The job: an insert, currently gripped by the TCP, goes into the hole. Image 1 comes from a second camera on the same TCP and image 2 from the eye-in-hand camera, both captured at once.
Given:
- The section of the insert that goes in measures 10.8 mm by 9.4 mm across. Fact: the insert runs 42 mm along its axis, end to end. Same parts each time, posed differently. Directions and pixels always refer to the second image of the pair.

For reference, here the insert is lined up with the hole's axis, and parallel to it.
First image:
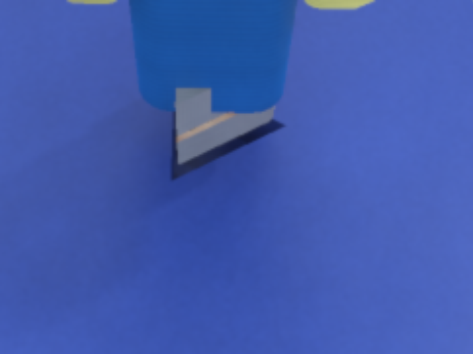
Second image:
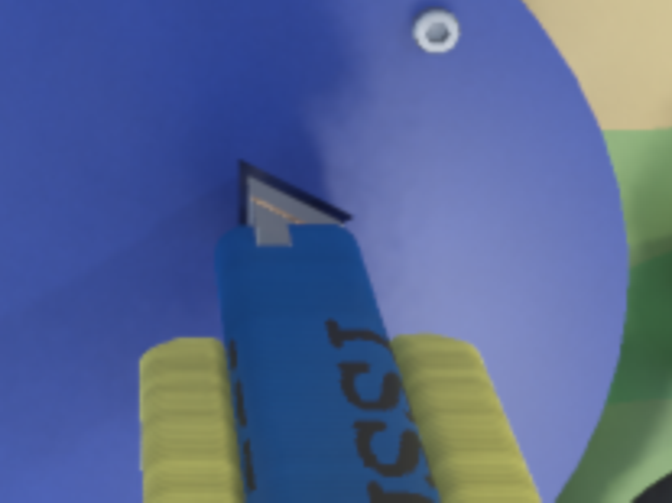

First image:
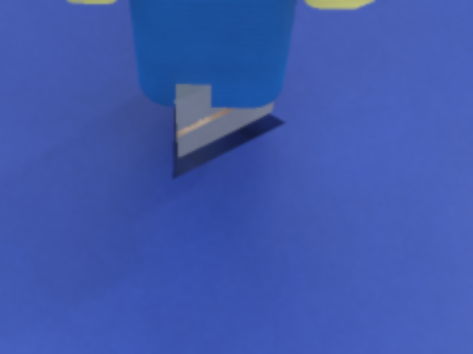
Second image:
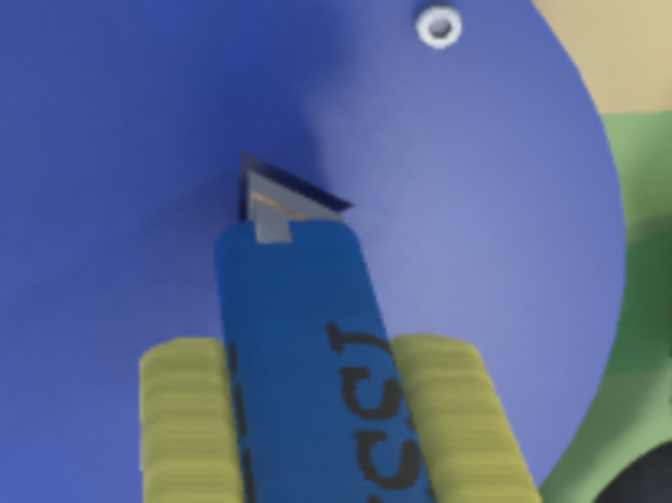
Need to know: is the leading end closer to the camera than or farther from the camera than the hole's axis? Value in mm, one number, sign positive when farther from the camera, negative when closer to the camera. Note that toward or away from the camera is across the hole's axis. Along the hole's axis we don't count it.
-0.1
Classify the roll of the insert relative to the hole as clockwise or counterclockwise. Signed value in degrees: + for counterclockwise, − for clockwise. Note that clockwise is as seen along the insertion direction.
0
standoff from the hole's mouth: 1.3 mm

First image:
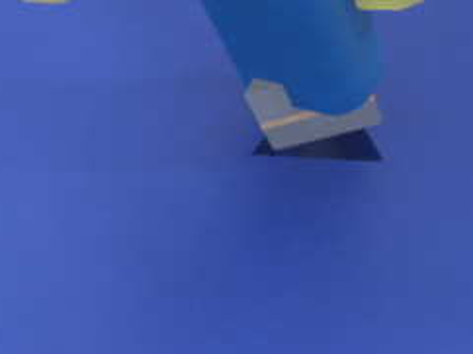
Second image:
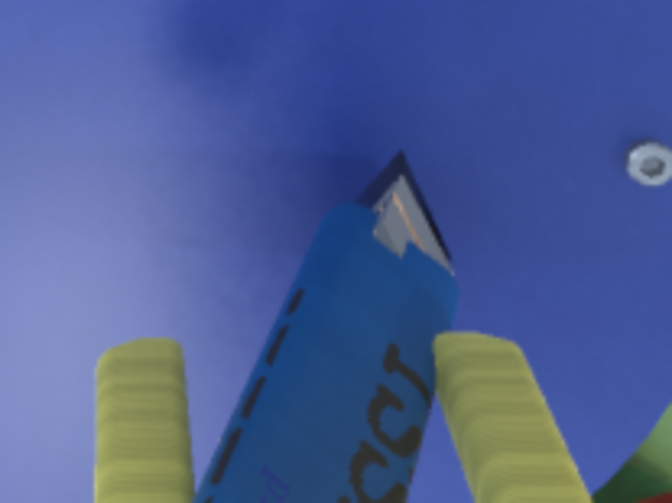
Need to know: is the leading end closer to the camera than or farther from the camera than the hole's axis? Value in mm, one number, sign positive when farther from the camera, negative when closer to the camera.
0.0
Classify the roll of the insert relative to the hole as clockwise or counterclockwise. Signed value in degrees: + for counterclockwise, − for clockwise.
5
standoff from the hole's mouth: 1.9 mm

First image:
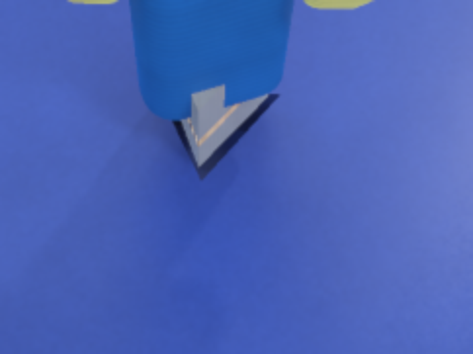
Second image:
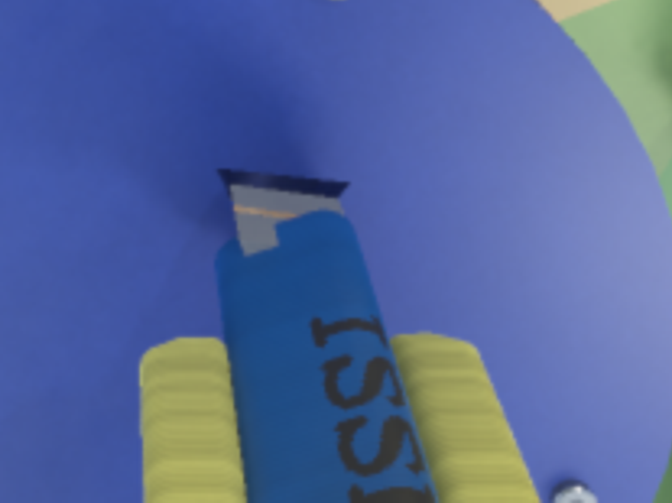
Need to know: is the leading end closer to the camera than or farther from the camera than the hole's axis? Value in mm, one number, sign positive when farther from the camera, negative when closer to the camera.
0.2
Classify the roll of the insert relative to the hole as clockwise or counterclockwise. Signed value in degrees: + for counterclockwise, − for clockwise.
-3
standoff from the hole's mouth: 0.7 mm

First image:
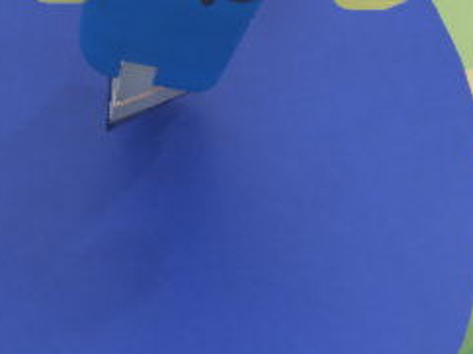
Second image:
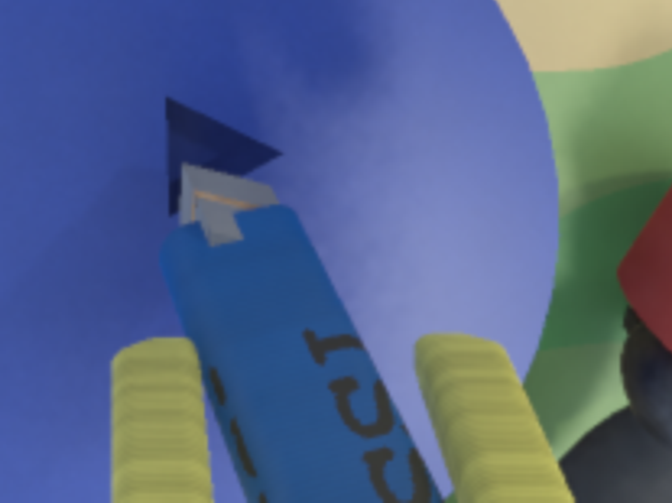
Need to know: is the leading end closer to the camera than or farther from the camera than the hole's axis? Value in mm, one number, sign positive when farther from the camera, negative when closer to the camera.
2.5
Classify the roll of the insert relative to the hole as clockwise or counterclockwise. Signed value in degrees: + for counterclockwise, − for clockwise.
-1
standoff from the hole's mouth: 3.0 mm
